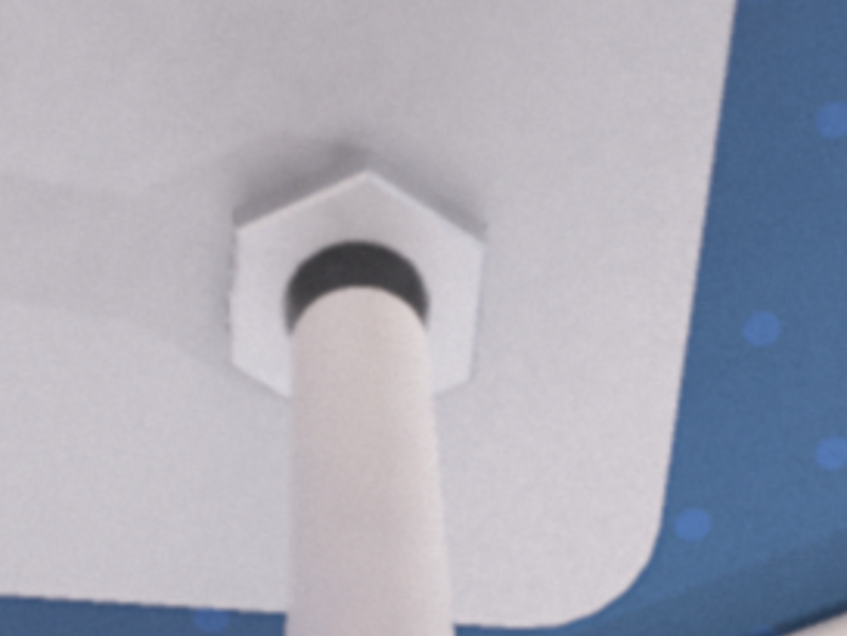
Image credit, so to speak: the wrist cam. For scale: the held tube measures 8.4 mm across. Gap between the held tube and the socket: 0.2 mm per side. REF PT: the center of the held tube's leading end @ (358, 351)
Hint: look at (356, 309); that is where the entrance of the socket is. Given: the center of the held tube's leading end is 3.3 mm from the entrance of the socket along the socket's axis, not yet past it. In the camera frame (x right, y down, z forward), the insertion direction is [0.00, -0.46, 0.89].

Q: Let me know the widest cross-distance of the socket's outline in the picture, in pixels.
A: 143 px
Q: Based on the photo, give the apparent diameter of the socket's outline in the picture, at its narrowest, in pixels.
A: 130 px
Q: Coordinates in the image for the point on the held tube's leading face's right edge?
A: (427, 348)
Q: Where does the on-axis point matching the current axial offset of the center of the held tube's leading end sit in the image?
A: (357, 330)
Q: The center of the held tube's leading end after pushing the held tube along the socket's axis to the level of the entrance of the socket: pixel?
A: (357, 328)
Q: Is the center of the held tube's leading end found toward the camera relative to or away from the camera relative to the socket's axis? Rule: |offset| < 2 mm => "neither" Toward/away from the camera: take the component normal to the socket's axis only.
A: neither
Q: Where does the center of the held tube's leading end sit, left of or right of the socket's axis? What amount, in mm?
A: Right, 0.1 mm
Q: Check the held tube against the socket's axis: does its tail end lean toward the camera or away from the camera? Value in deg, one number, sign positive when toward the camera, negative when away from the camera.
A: 0
